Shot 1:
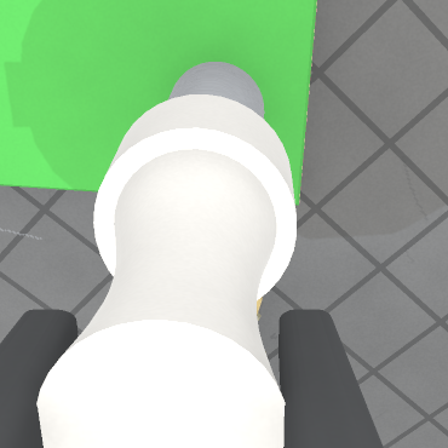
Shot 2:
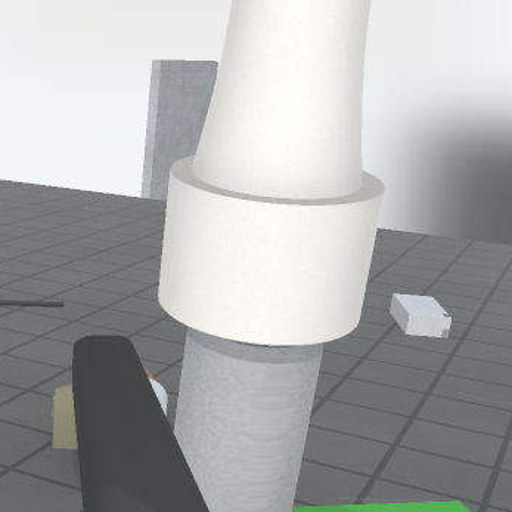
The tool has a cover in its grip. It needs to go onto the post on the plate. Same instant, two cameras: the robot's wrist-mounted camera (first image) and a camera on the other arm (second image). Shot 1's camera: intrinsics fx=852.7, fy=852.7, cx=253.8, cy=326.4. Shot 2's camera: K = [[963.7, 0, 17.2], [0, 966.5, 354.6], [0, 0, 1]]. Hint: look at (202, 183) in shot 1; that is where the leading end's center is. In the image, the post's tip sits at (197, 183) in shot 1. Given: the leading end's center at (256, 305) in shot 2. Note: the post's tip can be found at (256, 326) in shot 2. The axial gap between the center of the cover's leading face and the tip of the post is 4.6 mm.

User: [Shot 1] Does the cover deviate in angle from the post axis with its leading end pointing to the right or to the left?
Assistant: left
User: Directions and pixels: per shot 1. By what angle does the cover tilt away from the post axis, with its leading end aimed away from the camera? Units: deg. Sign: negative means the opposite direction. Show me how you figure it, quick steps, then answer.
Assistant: Leading end at (202, 183)
50 mm back along its center line: (183, 301)
If it were straight, that would be at (171, 310)
The difference has a component of 12.1 px nearer to the camera
At about 6.21 px/mm, that's 12.1 / 6.21 = 1.9 mm
Its rear end leans asin(1.9 / 50) = 2° that way, so its leading end points further from the camera
Answer: +2
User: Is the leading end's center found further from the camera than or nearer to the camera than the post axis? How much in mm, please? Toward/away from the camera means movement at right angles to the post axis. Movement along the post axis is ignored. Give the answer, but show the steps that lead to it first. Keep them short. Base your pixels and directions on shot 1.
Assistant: Shot 1: leading end at (202, 183), post at (197, 183)
Shot 2: leading end at (256, 305), post at (256, 326)
Let g be the gap along the axis, d the offset away from shot 1's camera, and s the offset to the right in shot 1
s ≈ 1.0 mm
In shot 1 it looks -0.3 mm out along the axis: 0.37 g + 0.93 d - 0.01 s = -0.3
In shot 2 it looks 3.6 mm out along the axis: 0.94 g + 0.33 d - 0.07 s = 3.6
Solving: g = 4.7 mm, d = -2.2 mm
Answer: 2.2 mm nearer
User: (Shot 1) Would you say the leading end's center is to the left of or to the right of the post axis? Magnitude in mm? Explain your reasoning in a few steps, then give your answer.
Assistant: Leading end at (202, 183), post at (197, 183)
Gap along the axis ≈ 4.6 mm
Pushed straight on, it lands at (204, 175)
Its miss has a component of 5.0 px to the right
Scale that way ≈ 5.12 px/mm
Offset = 5.0 / 5.12 = 1.0 mm
Answer: 1.0 mm right
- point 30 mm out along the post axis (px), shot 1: (180, 248)
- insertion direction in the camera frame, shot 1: [0.04, -0.50, 0.86]
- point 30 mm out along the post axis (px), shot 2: (283, 157)
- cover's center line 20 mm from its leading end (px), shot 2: (272, 192)
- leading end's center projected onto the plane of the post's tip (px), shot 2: (252, 330)
